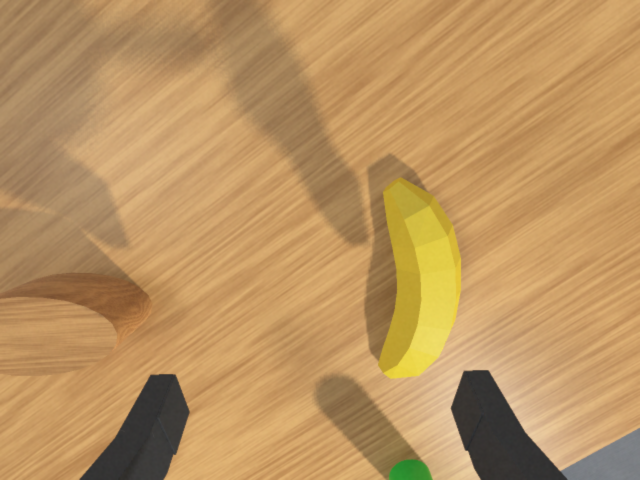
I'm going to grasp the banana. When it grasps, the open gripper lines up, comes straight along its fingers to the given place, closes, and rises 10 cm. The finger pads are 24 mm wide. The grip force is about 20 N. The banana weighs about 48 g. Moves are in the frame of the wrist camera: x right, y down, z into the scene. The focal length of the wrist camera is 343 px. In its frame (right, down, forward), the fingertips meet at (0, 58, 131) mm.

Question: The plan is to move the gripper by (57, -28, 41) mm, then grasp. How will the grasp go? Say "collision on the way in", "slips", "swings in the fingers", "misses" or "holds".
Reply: holds
